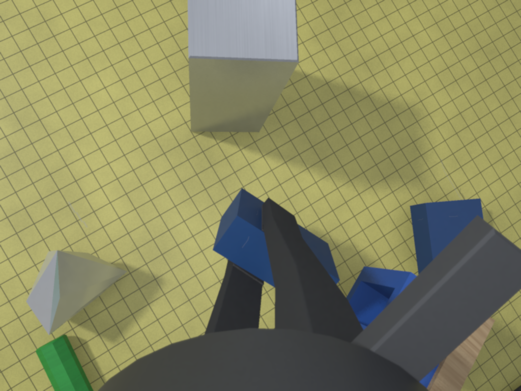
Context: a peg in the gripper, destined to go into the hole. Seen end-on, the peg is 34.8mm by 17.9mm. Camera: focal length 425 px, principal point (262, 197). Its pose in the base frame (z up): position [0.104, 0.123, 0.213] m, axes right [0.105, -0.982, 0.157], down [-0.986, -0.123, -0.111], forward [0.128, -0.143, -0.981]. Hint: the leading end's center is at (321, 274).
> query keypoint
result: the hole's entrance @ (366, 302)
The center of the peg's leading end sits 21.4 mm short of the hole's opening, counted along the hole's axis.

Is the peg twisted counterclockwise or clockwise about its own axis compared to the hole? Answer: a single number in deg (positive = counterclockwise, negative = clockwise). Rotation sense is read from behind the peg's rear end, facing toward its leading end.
-26
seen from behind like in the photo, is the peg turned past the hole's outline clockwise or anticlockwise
clockwise
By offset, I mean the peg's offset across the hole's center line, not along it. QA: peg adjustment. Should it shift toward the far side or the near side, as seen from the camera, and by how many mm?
Near side, 7.3 mm
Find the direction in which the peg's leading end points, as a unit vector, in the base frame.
[-0.42, -0.90, -0.11]
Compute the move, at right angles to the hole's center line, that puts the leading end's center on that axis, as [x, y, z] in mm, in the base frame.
[-0.2, 0.1, 7.3]
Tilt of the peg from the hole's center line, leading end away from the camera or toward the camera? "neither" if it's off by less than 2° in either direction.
away
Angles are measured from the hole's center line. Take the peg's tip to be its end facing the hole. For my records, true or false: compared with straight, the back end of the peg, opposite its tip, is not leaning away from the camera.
True
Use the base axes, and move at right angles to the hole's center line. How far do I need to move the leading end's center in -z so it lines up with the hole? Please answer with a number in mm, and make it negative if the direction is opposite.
-7.3
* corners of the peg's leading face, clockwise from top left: (328, 243), (340, 280), (313, 311), (306, 270)
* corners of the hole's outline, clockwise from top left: (361, 280), (395, 288), (372, 329), (341, 314)
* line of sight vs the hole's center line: 67°
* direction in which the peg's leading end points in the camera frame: [0.83, 0.53, 0.18]
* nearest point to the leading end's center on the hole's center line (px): (326, 276)
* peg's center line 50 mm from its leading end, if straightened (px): (229, 214)
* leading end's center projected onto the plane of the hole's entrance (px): (360, 300)
